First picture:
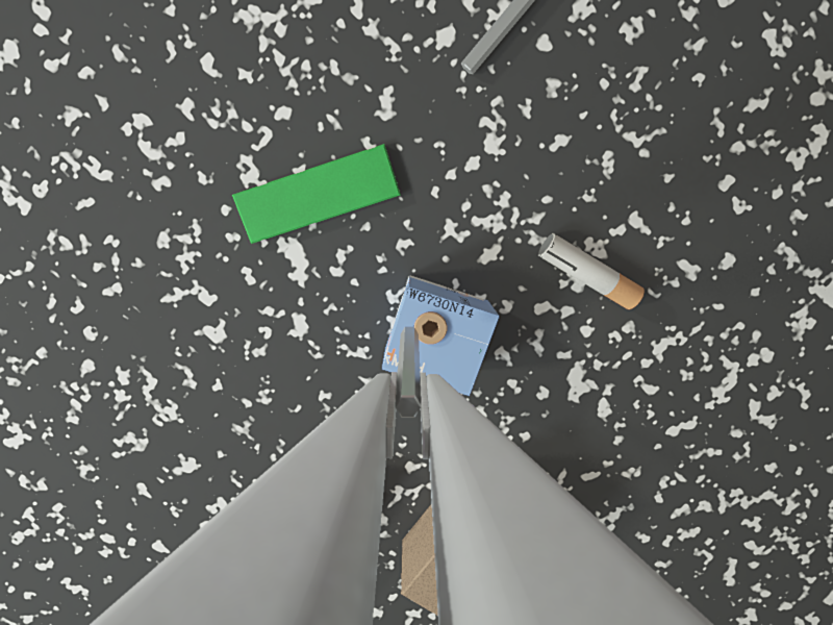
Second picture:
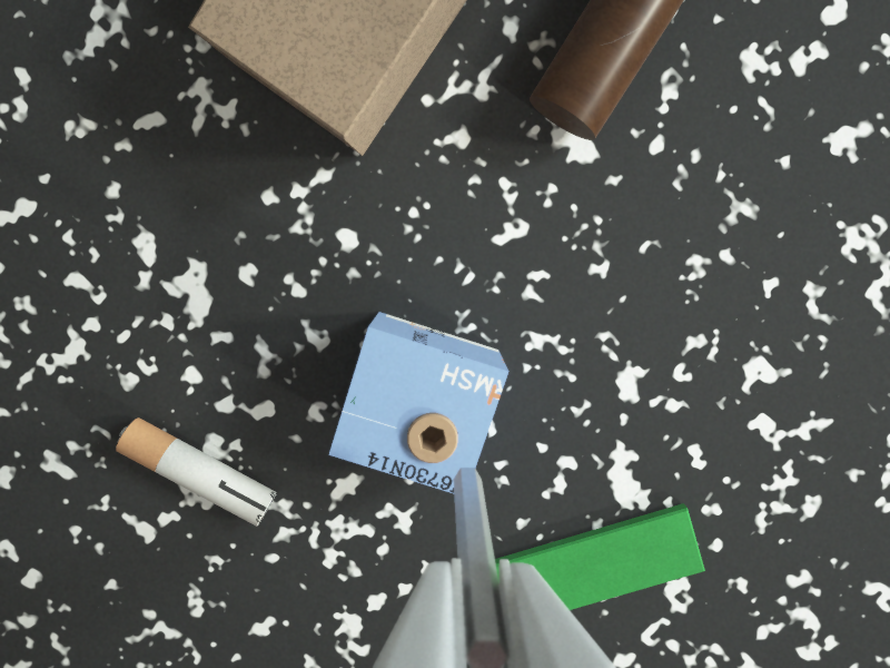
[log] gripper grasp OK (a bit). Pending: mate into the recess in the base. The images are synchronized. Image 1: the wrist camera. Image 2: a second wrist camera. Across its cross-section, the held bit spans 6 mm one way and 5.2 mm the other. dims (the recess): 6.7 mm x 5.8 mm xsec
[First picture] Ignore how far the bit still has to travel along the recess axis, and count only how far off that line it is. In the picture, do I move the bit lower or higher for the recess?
Move it lower in the picture.
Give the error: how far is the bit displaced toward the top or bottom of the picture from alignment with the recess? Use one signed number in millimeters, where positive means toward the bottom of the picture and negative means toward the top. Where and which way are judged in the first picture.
-2.9 mm
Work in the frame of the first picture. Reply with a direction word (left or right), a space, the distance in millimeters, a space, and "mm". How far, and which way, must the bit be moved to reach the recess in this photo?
right 7.6 mm
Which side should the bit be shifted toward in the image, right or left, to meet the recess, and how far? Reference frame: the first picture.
Right, 7.6 mm
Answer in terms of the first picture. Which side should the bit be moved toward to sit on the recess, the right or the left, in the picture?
right
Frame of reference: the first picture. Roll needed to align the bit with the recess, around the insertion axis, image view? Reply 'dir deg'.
cw 17
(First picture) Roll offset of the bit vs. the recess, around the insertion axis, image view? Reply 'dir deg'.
ccw 17
